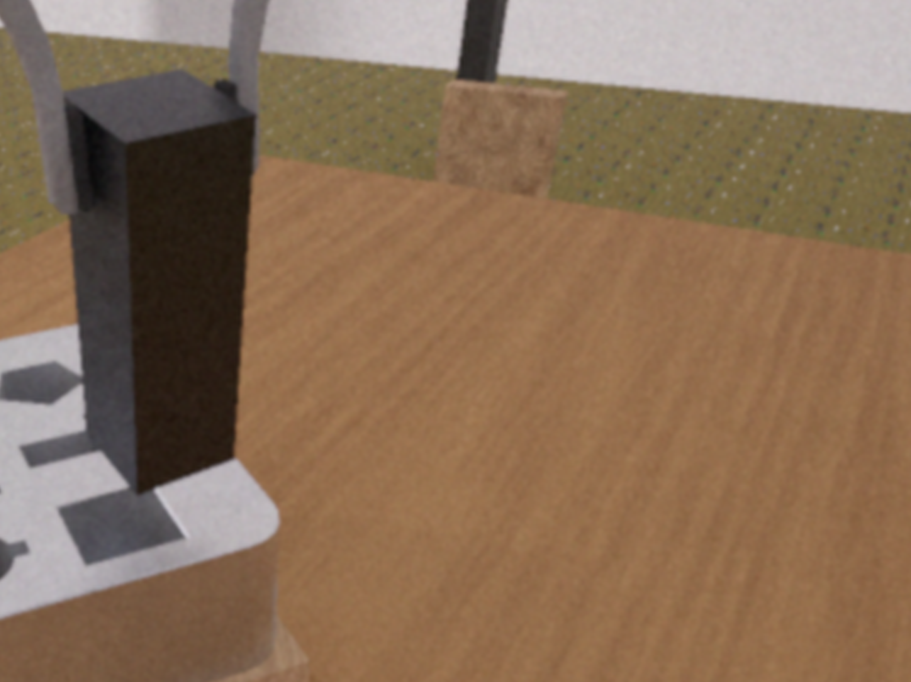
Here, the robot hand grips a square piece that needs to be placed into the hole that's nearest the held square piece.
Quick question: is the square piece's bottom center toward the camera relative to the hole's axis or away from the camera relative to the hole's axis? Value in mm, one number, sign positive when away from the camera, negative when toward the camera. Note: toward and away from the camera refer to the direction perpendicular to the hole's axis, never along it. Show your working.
Bottom at [159, 446], hole at [120, 521]
Gap along the axis ≈ 19.7 mm
Pushed straight in, it lands at [164, 522]
Its miss has a component of 4.5 px toward the camera
Scale that way ≈ 2.68 px/mm
Offset = 4.5 / 2.68 = 1.7 mm
Answer: -1.7
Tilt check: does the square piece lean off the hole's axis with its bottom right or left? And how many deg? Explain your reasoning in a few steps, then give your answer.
Bottom at [159, 446]
50 mm back along its center line: [156, 215]
If it were straight, that would be at [142, 202]
The difference has a component of 12.3 px right
At about 5.8 px/mm, that's 12.3 / 5.8 = 2.1 mm
Its top leans asin(2.1 / 50) = 2° that way, so its bottom points left
Answer: 2° left
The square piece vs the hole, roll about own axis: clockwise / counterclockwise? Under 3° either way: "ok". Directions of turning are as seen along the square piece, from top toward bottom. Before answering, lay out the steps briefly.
Across its bottom, its midline runs from [110, 463] to [205, 430]
Matched to the hole, that would run from [107, 459] to [209, 434]
So it's rolled about 8° counterclockwise
Answer: counterclockwise
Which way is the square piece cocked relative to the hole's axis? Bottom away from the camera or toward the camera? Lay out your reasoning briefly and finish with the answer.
Bottom at [159, 446]
50 mm back along its center line: [156, 215]
If it were straight, that would be at [142, 202]
The difference has a component of 11.3 px toward the camera
At about 1.99 px/mm, that's 11.3 / 1.99 = 5.7 mm
Its top leans asin(5.7 / 50) = 7° that way, so its bottom points away from the camera
Answer: away
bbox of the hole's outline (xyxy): [56, 482, 187, 565]
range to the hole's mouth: 20.9 cm
